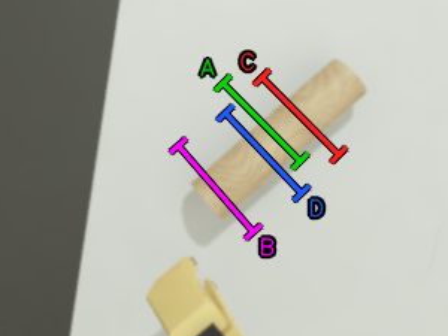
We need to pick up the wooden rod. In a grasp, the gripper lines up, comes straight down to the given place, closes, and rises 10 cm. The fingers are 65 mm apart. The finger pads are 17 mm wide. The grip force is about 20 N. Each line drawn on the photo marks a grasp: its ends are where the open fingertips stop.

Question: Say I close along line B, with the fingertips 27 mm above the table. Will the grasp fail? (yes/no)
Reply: yes
